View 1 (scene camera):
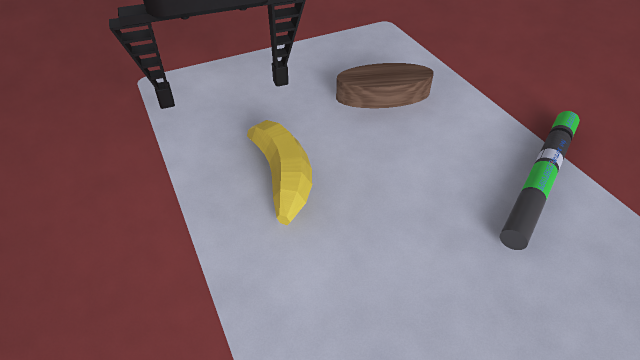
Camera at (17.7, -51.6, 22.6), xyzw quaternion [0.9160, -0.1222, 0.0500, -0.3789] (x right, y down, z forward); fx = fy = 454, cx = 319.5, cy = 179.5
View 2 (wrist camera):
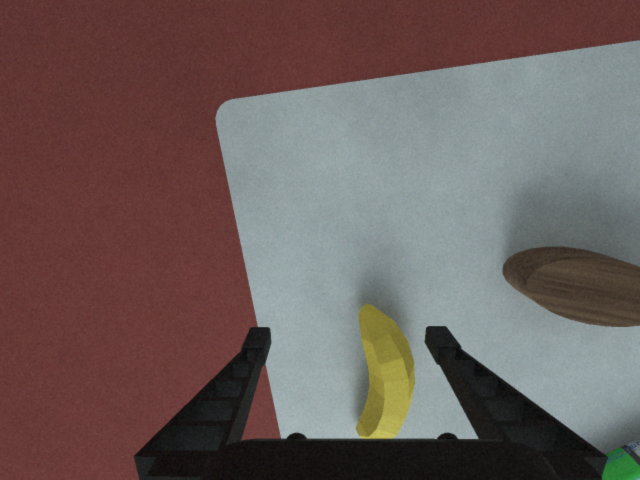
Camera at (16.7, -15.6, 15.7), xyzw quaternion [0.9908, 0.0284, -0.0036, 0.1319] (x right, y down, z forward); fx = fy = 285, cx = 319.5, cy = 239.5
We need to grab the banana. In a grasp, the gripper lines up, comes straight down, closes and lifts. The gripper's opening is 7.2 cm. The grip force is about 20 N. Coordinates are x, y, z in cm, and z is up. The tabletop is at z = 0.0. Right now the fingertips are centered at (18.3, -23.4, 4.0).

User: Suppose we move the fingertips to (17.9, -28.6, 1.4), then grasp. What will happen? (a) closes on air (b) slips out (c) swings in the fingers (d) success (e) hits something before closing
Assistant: e
